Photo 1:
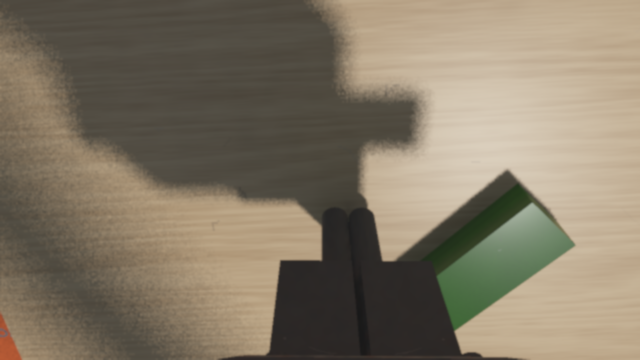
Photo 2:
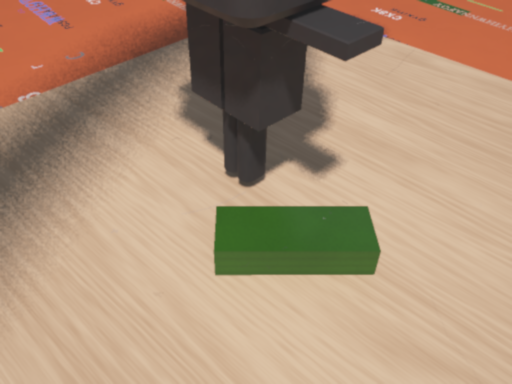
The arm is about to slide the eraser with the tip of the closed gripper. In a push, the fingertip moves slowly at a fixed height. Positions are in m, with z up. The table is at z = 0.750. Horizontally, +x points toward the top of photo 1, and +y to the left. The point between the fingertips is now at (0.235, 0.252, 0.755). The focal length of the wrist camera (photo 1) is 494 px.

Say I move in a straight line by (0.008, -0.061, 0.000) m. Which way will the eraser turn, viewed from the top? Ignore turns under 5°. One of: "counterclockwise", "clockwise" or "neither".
clockwise
